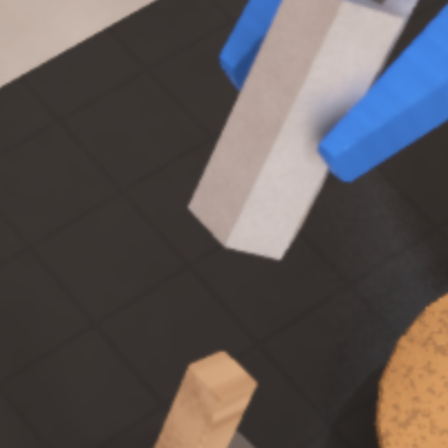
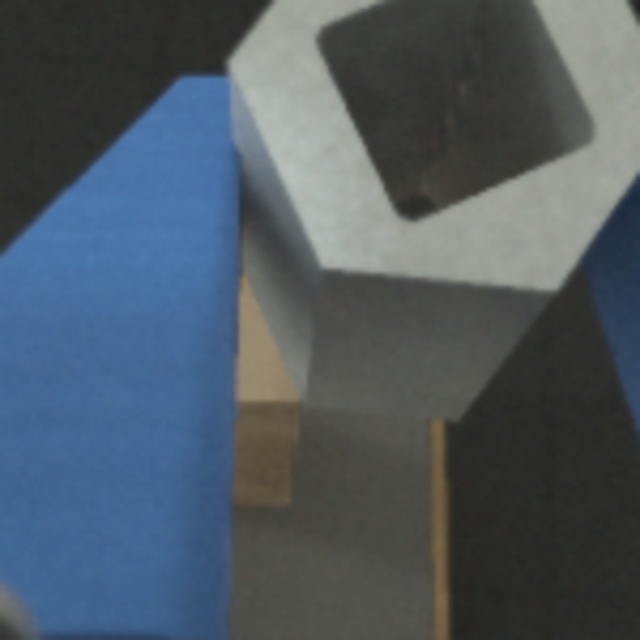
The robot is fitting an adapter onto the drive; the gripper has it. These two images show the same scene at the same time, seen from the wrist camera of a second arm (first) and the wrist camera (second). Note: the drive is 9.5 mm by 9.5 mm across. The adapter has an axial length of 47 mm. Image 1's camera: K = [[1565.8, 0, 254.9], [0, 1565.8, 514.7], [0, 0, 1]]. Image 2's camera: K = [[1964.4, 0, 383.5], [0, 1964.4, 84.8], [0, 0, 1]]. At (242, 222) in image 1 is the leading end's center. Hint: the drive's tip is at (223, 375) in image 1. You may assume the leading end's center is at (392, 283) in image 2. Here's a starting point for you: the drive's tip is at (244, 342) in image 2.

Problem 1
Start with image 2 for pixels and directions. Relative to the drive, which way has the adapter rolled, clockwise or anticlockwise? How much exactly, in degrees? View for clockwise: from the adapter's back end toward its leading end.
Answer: Anticlockwise, 25°

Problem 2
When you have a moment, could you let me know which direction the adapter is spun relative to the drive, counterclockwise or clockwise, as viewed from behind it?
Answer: Counterclockwise

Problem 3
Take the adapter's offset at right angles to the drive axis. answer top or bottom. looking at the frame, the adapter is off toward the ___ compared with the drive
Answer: bottom

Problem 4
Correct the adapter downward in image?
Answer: No

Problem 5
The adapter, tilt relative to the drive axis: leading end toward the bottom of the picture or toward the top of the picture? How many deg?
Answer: Up, 5°

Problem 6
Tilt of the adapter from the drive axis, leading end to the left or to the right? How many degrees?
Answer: 0°

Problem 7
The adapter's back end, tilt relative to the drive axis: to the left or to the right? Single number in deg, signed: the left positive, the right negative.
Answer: 0
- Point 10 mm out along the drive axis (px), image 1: (240, 334)
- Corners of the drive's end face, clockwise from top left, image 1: (187, 365), (223, 350), (258, 384), (222, 400)
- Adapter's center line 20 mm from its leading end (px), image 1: (289, 125)
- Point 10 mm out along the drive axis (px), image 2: (244, 309)
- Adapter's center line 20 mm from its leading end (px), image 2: (413, 217)
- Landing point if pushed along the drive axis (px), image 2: (369, 374)
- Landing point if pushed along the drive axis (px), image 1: (195, 335)

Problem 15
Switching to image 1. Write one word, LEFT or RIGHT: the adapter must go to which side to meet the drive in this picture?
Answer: RIGHT
